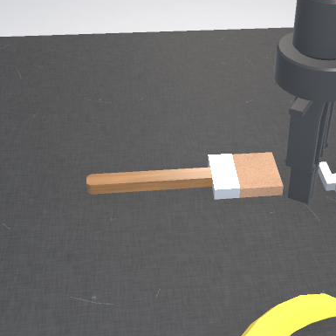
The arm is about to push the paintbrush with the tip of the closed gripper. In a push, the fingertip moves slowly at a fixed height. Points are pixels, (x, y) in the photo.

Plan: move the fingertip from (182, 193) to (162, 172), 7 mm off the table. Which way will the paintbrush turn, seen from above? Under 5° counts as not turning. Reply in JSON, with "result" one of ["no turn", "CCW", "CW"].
{"result": "CW"}
